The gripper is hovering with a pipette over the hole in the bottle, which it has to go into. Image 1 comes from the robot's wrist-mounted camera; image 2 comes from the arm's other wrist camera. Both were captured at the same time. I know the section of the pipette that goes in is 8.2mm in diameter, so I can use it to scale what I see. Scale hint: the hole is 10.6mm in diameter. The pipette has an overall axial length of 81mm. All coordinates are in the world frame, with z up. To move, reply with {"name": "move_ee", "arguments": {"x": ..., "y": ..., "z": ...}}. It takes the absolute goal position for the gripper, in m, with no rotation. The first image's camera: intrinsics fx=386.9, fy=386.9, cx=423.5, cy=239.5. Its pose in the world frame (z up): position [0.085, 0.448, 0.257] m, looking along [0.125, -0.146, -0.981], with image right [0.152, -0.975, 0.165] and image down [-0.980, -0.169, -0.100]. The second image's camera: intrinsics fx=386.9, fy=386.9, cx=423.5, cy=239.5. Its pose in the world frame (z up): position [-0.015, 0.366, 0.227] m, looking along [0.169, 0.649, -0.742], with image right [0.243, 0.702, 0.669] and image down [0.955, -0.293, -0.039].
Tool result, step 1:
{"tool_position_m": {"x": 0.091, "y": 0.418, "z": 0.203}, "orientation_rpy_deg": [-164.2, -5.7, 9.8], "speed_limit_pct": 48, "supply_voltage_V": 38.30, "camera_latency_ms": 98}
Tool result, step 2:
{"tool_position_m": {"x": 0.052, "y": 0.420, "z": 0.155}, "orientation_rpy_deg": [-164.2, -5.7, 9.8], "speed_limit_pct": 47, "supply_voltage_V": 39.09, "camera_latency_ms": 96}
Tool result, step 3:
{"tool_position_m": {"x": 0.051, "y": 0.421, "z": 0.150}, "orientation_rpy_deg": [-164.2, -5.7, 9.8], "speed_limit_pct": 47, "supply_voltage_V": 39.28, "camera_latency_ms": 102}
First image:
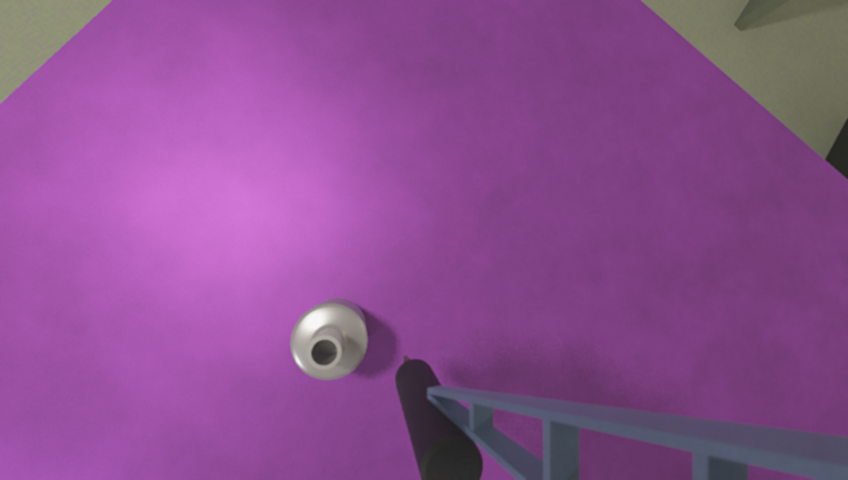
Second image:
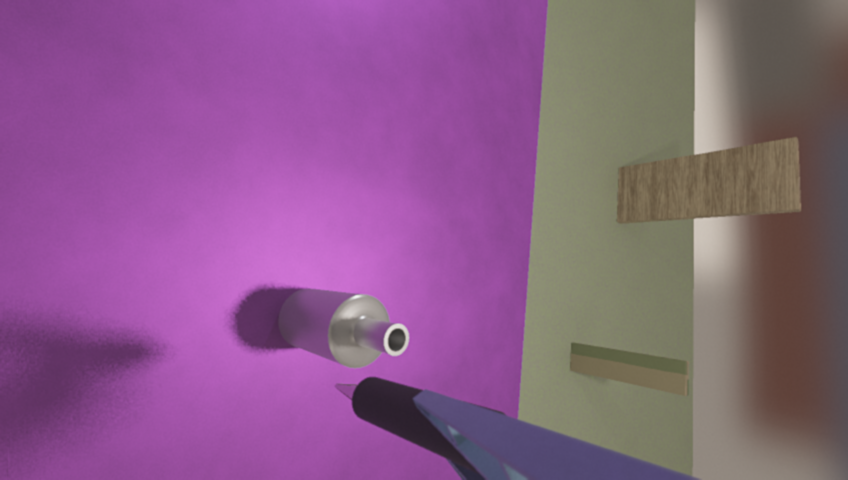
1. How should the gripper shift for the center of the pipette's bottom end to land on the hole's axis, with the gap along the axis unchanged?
{"name": "move_ee", "arguments": {"x": 0.049, "y": 0.454, "z": 0.150}}
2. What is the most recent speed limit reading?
47%
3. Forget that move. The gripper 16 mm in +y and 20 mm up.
{"name": "move_ee", "arguments": {"x": 0.051, "y": 0.437, "z": 0.170}}
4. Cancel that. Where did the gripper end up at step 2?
{"x": 0.052, "y": 0.420, "z": 0.155}
